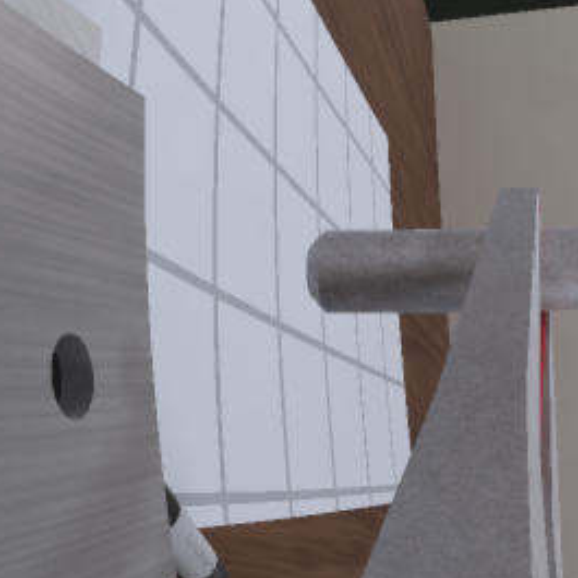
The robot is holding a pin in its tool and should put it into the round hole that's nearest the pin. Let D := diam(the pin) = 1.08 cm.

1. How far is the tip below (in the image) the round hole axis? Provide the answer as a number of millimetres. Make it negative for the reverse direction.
-12.8
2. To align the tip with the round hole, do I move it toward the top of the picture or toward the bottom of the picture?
Down
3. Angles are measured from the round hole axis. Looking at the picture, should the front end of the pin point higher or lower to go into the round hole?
lower
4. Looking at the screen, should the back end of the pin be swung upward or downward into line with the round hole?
upward
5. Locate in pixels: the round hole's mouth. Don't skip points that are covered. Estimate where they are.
(73, 376)
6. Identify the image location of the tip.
(312, 271)
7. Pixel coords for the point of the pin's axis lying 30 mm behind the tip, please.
(544, 268)
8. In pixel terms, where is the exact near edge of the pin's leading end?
(306, 270)
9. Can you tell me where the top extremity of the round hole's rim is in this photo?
(69, 333)
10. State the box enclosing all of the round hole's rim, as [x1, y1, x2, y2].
[50, 333, 93, 420]
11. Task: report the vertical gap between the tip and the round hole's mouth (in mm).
37.7 mm
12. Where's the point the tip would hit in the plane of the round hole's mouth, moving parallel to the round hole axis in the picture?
(62, 285)
